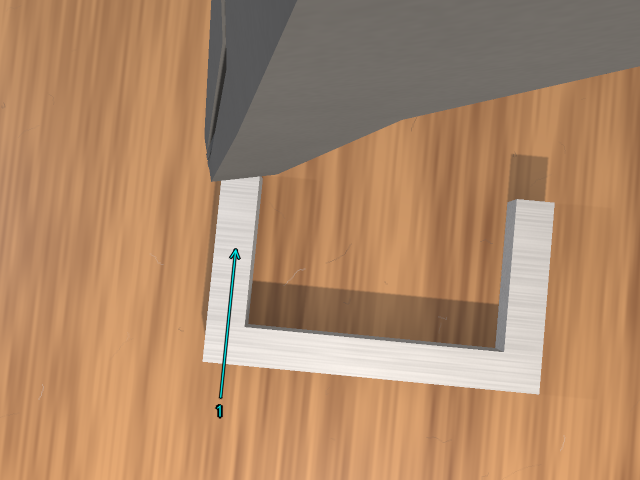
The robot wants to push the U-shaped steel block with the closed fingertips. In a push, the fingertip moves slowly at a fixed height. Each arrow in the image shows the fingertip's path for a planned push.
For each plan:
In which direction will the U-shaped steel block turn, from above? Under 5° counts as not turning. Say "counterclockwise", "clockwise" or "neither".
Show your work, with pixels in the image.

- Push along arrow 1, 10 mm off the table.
Center of mass: [375, 311]
Path: [220, 397] to [235, 250]
Looking along the push, its line passes 70 mm left of the center of mass.
Pushing on the left turns it clockwise.
Answer: clockwise
